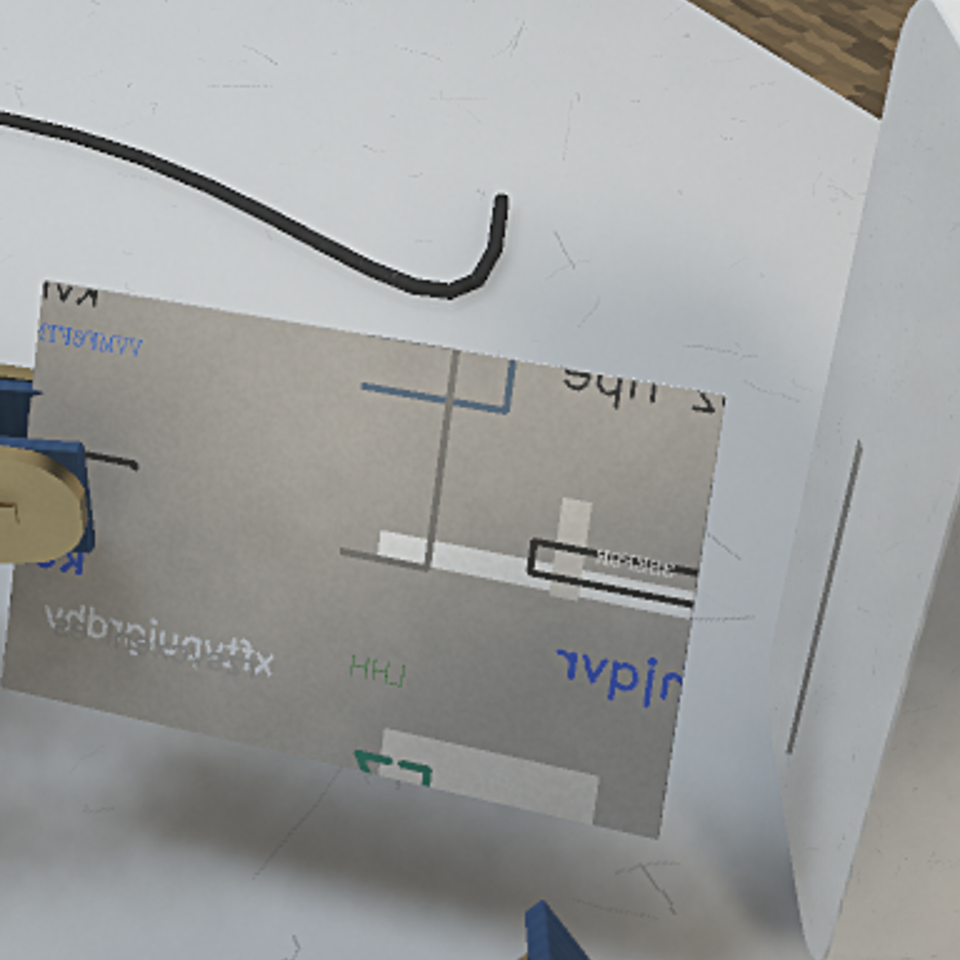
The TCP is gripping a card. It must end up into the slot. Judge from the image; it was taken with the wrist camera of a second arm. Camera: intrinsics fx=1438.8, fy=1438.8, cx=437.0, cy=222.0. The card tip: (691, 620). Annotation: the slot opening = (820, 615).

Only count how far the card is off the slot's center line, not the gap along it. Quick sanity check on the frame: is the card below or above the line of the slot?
Below
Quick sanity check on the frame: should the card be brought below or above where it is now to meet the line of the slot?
Above
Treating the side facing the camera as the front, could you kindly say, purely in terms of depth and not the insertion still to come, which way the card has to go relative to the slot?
Toward the back
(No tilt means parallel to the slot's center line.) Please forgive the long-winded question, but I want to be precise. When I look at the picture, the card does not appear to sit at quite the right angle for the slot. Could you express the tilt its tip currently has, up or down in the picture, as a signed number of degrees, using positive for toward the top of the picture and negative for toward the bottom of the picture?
-8°
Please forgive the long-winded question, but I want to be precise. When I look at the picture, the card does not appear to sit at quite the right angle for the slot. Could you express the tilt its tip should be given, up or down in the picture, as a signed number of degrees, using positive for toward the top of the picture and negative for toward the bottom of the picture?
+8°
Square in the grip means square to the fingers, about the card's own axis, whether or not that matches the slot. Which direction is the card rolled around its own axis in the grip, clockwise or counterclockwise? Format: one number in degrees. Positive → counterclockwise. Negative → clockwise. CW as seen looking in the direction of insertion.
+27
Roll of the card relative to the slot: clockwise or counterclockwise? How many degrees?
Counterclockwise, 27°
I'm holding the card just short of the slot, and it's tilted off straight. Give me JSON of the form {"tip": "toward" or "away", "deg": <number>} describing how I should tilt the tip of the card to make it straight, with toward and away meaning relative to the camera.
{"tip": "away", "deg": 8}
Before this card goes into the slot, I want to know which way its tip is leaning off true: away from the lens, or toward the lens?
Toward the lens
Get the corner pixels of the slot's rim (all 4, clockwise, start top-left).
(858, 437), (862, 450), (788, 767), (786, 753)
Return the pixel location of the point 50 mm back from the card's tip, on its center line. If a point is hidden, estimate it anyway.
(287, 539)
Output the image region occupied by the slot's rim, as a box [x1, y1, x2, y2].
[786, 437, 862, 767]
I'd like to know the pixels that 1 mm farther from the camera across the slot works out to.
1.9
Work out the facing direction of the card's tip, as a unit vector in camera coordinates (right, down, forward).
[0.97, 0.15, -0.20]
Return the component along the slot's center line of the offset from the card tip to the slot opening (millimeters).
17.4 mm
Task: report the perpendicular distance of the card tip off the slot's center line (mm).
10.5 mm
